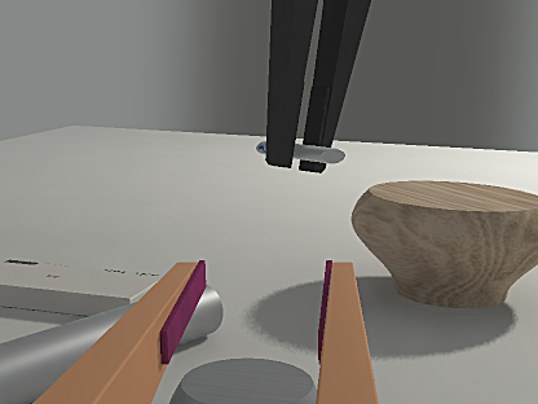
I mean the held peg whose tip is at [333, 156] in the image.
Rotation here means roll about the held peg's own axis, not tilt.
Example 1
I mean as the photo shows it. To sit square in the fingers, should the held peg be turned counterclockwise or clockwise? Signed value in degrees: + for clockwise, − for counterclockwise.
+10
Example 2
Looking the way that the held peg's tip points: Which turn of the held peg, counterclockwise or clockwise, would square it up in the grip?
counterclockwise
